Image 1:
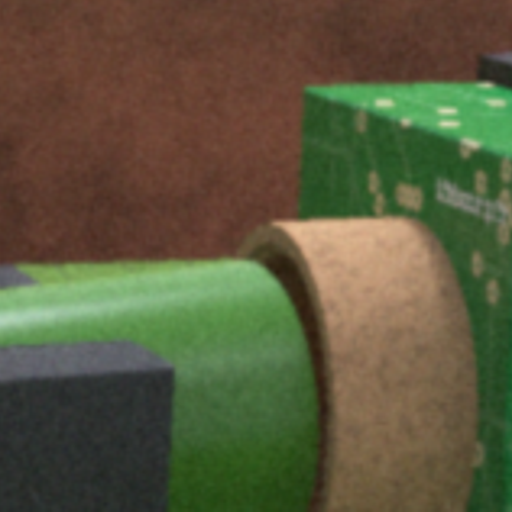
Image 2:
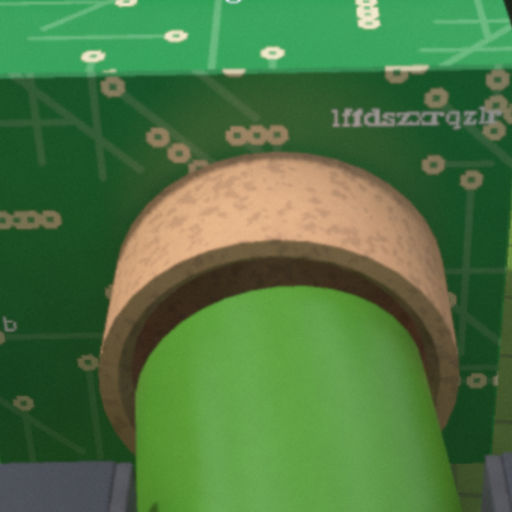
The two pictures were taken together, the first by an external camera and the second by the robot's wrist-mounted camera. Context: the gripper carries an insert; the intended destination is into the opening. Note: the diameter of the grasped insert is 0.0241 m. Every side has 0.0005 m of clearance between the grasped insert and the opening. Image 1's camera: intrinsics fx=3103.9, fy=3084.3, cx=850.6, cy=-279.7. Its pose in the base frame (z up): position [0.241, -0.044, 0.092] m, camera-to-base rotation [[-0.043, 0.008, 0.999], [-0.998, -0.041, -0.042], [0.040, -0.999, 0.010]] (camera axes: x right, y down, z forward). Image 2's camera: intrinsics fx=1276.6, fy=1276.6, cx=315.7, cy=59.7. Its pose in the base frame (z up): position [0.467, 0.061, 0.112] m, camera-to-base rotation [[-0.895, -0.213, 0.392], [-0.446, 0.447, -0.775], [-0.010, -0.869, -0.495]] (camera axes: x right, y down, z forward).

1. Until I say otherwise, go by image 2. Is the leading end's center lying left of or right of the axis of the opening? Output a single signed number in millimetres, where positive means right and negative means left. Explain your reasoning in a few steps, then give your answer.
Leading end at (281, 395), opening at (279, 383)
Gap along the axis ≈ 1.6 mm
Pushed straight in, it lands at (281, 382)
Its miss has a component of 1.9 px right
Scale that way ≈ 11.84 px/mm
Offset = 1.9 / 11.84 = 0.2 mm
So: 0.2

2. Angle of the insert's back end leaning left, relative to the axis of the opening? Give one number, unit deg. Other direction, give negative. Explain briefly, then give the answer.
Leading end at (281, 395)
10 mm back along its center line: (294, 493)
If it were straight, that would be at (280, 489)
The difference has a component of 14.2 px right
At about 13.04 px/mm, that's 14.2 / 13.04 = 1.1 mm
Its back end leans asin(1.1 / 10) = 6° that way, so its leading end points left
So: -6

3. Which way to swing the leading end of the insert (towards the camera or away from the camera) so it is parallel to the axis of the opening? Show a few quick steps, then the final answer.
If it were straight, the insert would be seen about 44° from end-on
It's seen about 47° from end-on
Its back end leans 47 - 44 = 3° away from the camera, so its leading end points towards the camera
So: Away

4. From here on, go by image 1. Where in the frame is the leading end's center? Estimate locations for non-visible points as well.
(253, 404)

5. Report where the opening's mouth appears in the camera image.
(270, 404)

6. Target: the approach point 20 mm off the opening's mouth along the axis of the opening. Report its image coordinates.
(35, 421)

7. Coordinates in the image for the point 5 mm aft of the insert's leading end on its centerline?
(198, 412)

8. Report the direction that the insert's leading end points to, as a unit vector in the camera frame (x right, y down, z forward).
[0.81, -0.01, 0.59]

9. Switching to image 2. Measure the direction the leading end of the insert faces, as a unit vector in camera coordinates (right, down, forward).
[-0.13, -0.53, 0.84]

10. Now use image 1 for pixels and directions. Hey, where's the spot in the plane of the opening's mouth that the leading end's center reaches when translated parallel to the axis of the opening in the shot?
(271, 402)
